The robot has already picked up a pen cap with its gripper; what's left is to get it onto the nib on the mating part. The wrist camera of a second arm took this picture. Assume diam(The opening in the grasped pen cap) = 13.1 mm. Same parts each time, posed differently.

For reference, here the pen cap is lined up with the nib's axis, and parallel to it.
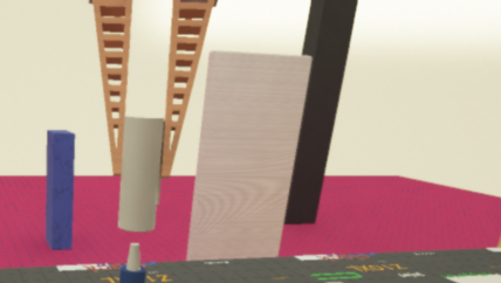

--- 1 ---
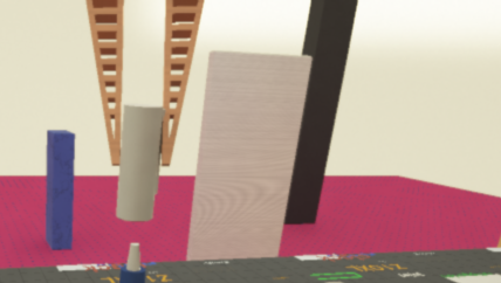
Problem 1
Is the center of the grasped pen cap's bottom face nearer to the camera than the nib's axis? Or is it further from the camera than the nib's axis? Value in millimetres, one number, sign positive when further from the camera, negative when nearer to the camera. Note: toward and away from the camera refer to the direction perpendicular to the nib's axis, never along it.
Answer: 1.0
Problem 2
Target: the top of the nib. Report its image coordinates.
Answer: x=135, y=244
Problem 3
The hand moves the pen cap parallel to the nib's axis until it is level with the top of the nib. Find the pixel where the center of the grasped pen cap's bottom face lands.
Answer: x=132, y=243

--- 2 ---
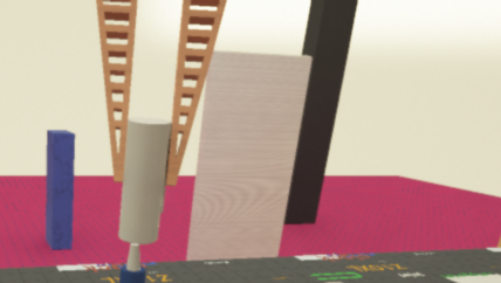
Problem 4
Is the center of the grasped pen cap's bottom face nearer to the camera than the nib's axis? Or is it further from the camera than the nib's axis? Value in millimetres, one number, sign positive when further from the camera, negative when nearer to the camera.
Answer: -15.5
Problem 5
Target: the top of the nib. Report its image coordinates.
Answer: x=135, y=244
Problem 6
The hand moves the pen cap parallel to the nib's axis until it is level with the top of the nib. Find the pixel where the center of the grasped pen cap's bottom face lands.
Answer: x=136, y=254

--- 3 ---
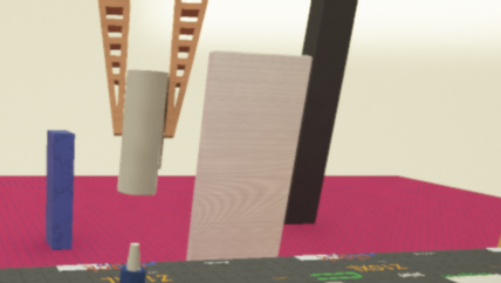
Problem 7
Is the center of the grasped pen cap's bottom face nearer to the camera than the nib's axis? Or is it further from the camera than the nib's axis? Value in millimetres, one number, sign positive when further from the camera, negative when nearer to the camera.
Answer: -7.8
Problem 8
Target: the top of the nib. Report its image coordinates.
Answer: x=135, y=244
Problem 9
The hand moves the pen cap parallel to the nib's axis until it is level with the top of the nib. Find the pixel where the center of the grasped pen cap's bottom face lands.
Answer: x=132, y=249

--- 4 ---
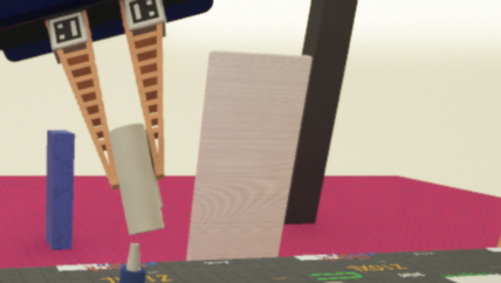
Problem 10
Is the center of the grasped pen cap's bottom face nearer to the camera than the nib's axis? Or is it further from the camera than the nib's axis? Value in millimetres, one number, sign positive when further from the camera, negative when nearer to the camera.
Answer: 5.4
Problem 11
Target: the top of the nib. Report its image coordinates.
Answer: x=135, y=244
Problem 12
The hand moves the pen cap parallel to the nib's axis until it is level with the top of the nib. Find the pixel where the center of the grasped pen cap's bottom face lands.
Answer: x=146, y=241

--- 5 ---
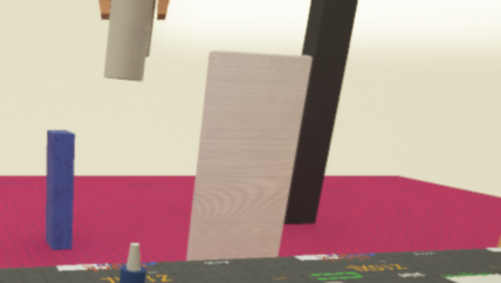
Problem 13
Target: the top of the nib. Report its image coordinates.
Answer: x=135, y=244
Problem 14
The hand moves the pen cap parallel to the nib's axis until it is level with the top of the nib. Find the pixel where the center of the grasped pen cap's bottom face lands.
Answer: x=113, y=242
